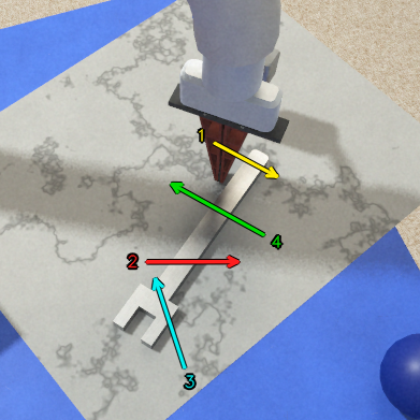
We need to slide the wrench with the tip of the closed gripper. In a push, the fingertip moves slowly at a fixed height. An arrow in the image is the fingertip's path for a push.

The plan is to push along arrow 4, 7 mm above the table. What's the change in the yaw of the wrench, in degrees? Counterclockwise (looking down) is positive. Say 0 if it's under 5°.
34
